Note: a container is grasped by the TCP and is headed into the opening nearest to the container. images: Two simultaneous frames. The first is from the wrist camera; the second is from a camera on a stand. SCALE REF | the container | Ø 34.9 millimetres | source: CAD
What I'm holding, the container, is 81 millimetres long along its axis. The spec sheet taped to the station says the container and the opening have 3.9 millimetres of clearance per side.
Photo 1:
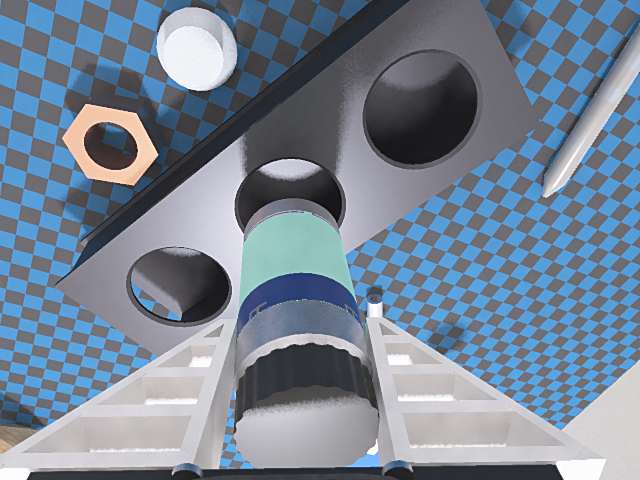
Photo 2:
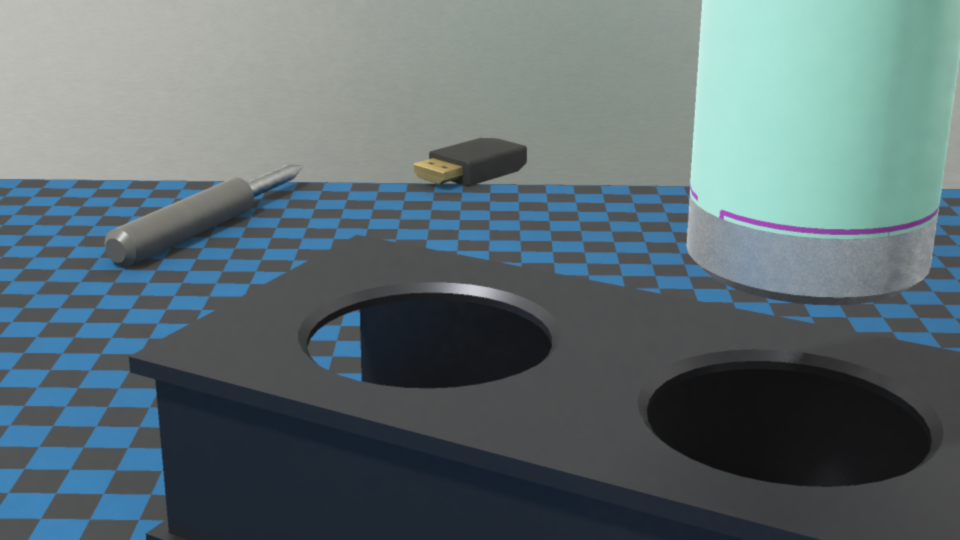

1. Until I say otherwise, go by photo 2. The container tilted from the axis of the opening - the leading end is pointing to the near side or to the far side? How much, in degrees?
0 degrees

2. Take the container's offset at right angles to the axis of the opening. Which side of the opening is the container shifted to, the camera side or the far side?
The far side, 1.2 mm.

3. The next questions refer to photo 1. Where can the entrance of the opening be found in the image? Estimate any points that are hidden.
(290, 209)

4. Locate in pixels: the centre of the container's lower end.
(291, 237)

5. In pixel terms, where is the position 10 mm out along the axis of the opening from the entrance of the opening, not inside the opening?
(292, 221)

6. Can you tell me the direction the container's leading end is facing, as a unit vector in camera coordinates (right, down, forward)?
[-0.10, -0.55, 0.83]

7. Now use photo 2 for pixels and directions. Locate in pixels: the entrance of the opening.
(787, 410)

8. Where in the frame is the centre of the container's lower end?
(805, 265)

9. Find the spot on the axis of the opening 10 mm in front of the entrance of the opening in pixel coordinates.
(793, 351)

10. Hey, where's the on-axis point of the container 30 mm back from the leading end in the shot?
(825, 64)

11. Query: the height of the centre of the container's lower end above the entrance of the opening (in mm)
23.5 mm

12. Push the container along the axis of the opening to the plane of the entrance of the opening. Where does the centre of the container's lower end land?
(790, 407)

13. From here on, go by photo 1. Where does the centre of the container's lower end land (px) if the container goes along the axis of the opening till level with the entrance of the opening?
(289, 206)
